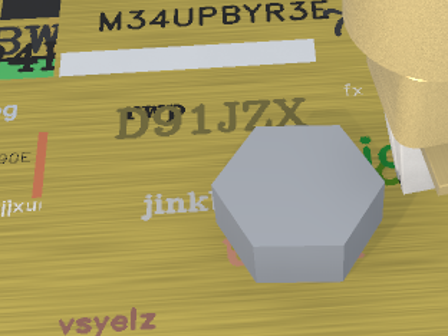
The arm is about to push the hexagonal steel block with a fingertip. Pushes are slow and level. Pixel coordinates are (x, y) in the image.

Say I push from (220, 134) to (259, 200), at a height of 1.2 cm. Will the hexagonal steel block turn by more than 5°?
Yes.

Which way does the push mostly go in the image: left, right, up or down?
down
